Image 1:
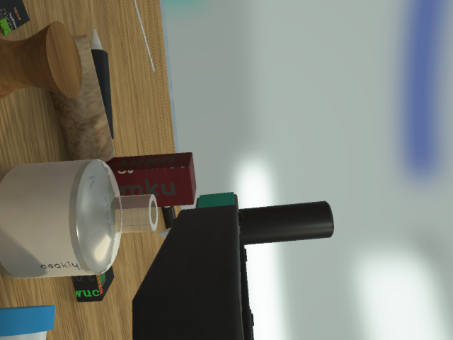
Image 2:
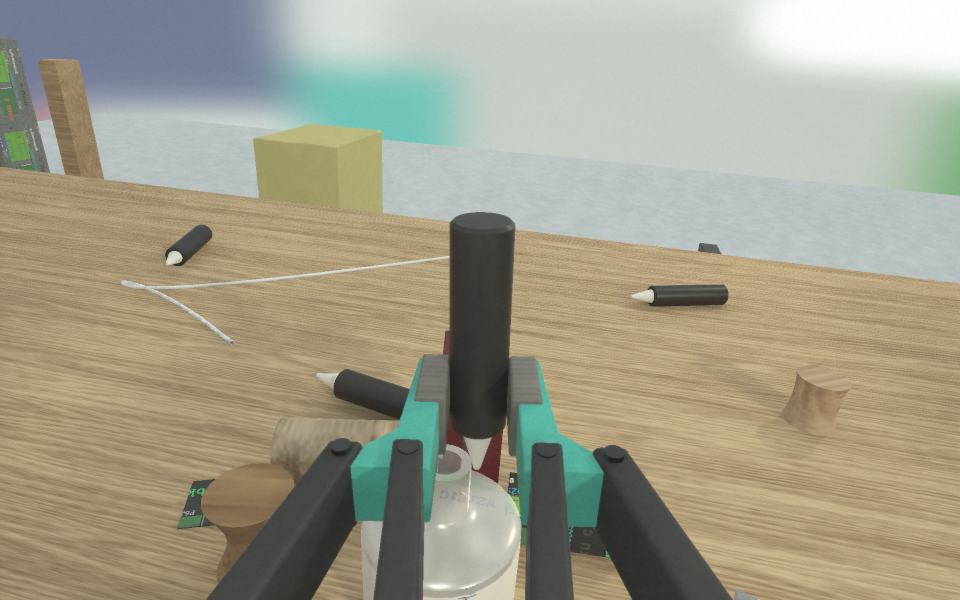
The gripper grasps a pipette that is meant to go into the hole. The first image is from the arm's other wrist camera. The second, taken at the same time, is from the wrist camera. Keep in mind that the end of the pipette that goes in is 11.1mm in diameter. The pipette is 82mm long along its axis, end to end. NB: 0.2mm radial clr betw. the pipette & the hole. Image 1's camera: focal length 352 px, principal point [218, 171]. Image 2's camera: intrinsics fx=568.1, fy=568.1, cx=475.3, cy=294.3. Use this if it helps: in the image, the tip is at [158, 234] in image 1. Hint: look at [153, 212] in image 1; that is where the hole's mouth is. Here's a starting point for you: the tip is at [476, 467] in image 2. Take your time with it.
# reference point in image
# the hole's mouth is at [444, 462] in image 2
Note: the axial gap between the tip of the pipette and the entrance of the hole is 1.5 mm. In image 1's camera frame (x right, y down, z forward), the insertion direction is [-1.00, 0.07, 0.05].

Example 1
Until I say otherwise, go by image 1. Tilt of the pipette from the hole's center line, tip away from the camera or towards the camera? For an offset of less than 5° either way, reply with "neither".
neither
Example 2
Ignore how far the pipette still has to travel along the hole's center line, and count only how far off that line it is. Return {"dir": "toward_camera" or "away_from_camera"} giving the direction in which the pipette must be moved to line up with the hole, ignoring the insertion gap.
{"dir": "toward_camera"}
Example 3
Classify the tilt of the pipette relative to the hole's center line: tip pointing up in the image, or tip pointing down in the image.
down
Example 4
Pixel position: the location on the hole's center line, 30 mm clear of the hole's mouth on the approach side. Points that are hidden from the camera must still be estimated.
[215, 208]
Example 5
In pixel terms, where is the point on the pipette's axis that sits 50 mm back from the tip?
[261, 225]
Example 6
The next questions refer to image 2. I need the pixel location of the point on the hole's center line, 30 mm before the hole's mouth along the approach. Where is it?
[447, 384]
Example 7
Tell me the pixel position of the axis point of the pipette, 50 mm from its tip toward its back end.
[480, 328]
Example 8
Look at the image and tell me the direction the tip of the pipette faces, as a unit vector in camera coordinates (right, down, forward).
[-0.02, 0.91, 0.41]
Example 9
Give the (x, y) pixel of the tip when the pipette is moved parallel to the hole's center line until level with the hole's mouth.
[476, 470]
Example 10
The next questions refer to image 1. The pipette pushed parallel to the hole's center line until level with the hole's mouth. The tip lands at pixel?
[155, 234]
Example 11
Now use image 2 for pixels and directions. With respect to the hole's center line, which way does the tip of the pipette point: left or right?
right
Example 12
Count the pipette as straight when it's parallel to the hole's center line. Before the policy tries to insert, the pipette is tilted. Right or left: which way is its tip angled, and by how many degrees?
Right, 2.2 degrees
